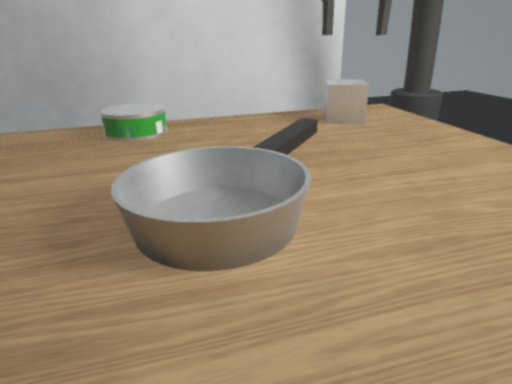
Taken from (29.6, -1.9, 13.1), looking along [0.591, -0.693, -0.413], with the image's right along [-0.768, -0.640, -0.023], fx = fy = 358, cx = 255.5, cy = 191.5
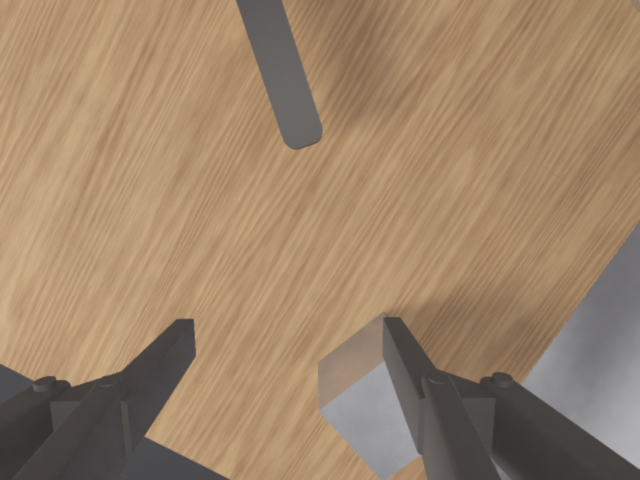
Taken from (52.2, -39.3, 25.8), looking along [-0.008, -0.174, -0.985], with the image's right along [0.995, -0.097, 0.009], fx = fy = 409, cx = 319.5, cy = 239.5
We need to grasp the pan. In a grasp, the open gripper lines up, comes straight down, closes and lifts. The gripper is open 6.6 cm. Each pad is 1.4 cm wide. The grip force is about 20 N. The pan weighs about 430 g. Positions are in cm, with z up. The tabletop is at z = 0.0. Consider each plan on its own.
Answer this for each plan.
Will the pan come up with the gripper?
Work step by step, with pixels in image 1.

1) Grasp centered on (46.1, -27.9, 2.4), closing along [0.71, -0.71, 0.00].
Open fingertips: (296, 147) and (311, 171)
Their height above the table: 2.4 cm
Way in: a finger hits the pan at (294, 136).
Answer: No.

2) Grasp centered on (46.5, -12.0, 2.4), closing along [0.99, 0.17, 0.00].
Open fingertips: (114, 217) and (195, 243)
Their height above the table: 2.4 cm
Way in: a finger hits the pan at (116, 192).
Answer: No.
